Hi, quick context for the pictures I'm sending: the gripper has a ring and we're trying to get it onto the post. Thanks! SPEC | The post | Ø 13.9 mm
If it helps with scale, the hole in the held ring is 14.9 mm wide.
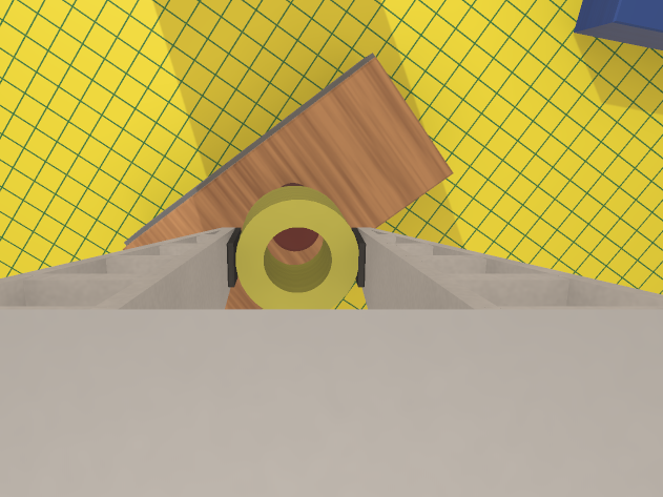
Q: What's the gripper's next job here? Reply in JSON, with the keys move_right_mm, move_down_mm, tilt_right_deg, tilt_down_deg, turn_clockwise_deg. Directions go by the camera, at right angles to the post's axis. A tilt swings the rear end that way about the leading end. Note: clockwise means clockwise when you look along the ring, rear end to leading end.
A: {"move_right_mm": 0.4, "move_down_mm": 0.0, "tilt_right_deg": -1, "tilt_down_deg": 0, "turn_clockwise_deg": 0}
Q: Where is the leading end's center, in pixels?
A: (294, 237)
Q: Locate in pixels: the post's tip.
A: (295, 228)
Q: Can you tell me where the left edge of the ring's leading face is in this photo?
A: (242, 237)
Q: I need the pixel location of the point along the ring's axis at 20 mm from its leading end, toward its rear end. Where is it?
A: (297, 259)
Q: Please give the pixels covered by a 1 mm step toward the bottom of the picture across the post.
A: 3.5
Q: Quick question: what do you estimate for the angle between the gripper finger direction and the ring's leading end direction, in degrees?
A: 2°
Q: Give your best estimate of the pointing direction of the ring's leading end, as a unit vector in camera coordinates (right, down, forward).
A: [-0.04, -0.22, 0.97]
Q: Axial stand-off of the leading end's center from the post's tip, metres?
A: Can't tell exactly when looking along the axis: roughly 0.0060 to 0.0210 m. A side view would settle it.
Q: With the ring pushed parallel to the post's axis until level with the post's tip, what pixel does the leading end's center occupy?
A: (293, 228)
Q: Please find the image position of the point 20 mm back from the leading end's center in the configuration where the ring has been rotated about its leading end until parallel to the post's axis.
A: (296, 260)
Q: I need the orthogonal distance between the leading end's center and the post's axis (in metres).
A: 0.0004 m
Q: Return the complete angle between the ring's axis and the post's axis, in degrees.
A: 1°
